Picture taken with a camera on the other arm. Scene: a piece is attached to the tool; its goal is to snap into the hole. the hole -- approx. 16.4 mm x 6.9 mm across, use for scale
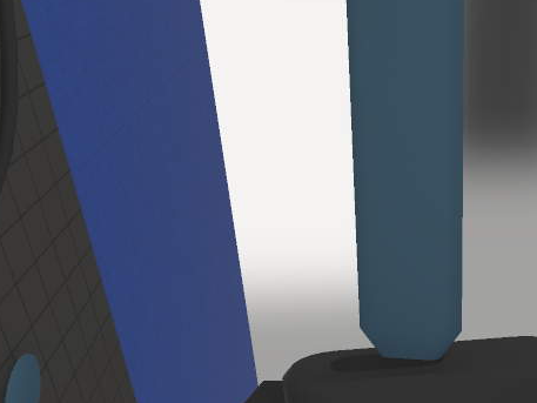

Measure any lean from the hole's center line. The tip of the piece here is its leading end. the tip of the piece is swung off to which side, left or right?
left

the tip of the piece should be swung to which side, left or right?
right

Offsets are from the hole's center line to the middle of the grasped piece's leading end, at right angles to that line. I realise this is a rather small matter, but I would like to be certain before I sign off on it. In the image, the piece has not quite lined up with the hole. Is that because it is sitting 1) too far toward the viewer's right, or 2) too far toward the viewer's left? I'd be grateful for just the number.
1

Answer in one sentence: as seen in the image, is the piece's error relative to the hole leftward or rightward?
Its error is rightward.

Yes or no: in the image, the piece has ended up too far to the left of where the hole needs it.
No

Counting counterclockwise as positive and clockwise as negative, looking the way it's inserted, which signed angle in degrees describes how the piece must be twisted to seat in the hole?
18°

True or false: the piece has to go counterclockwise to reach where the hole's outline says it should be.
True.

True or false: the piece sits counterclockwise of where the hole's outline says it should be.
False.
